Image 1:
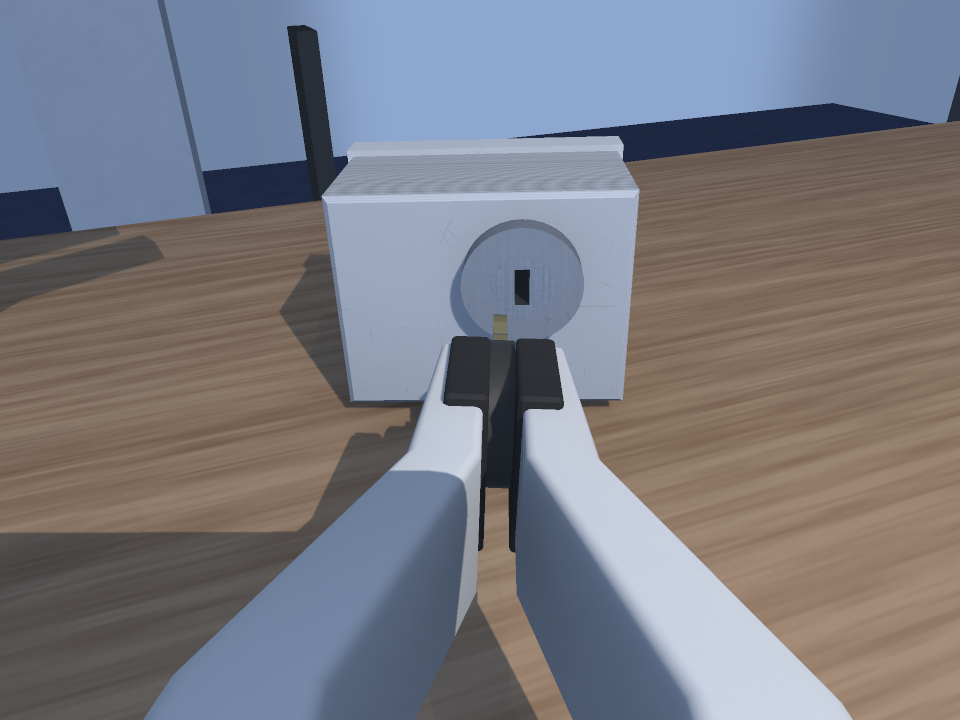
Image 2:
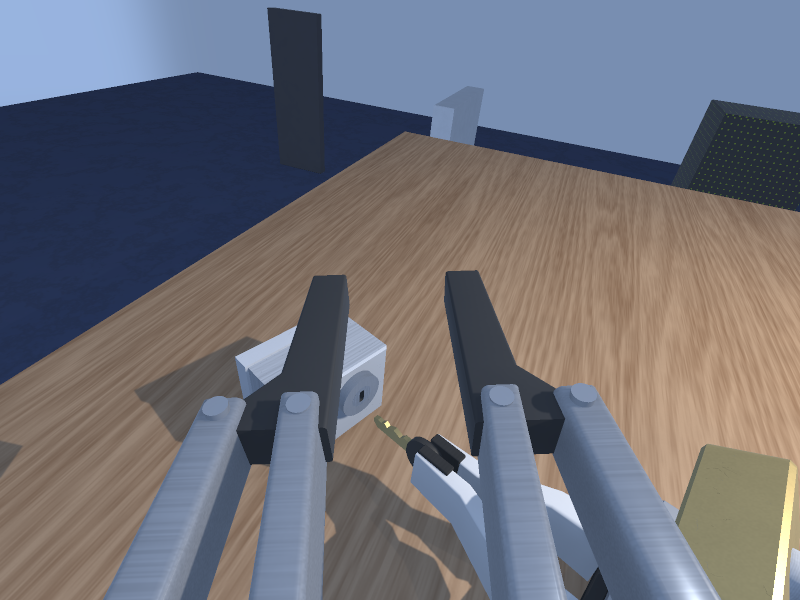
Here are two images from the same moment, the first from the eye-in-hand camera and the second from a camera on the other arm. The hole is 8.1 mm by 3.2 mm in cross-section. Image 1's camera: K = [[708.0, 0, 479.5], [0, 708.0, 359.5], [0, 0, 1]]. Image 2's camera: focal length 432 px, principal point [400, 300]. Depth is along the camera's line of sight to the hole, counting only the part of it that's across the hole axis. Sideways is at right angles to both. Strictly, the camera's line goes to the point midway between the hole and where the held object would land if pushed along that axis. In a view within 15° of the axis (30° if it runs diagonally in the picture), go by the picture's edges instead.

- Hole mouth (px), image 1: [522, 287]
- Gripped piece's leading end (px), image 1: [500, 319]
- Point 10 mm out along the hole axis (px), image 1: [522, 307]
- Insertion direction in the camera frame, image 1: [0.04, -0.49, 0.87]
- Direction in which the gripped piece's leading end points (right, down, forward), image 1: [0.03, -0.46, 0.89]
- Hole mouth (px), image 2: [361, 396]
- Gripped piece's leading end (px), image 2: [375, 417]
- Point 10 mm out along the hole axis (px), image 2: [374, 406]
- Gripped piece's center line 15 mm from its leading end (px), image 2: [396, 434]
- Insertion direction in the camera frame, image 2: [-0.72, -0.46, 0.52]
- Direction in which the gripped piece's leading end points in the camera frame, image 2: [-0.73, -0.43, 0.53]
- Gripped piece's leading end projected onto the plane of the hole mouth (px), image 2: [355, 400]
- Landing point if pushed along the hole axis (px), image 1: [501, 286]
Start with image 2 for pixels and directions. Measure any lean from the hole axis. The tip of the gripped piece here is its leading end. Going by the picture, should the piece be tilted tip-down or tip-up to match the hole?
tip-up
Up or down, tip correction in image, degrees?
Up 1.6°
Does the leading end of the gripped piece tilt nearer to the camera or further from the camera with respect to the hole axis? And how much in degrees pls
1.3 deg further
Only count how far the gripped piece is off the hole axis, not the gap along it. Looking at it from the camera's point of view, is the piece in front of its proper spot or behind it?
front
